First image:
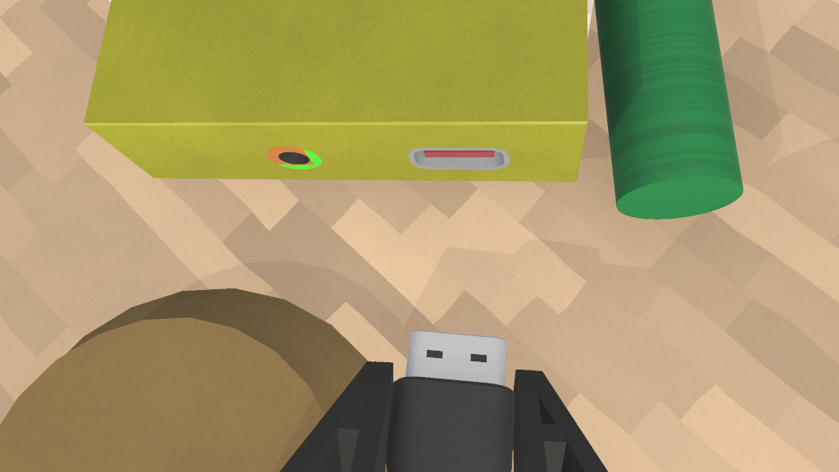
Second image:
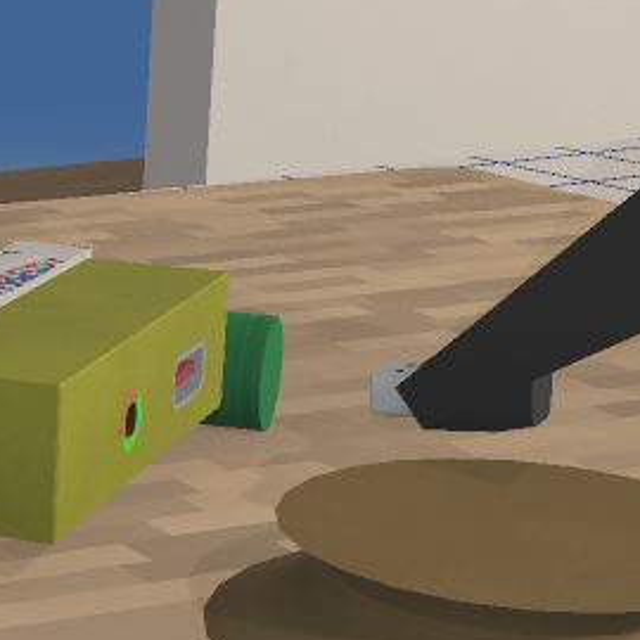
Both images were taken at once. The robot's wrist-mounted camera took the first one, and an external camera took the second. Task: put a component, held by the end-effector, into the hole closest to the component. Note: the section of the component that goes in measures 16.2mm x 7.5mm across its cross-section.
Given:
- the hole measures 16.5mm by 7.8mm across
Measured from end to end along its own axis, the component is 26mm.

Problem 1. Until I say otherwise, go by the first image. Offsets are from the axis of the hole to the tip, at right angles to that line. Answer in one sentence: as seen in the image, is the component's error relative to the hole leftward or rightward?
Its error is rightward.
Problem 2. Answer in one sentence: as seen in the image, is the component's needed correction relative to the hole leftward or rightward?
Its needed correction is leftward.
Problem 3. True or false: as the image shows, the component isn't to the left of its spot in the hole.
True
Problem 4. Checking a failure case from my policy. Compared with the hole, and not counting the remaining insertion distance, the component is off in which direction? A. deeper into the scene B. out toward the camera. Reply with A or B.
B
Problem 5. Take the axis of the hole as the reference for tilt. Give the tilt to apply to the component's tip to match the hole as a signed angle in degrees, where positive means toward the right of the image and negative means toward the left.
-2°
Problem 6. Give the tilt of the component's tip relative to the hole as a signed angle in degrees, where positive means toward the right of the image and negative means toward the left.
+2°
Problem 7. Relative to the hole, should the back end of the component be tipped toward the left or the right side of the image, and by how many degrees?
Toward the right side, 2 degrees
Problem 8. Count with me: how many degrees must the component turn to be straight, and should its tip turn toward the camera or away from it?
6 degrees, toward the camera.
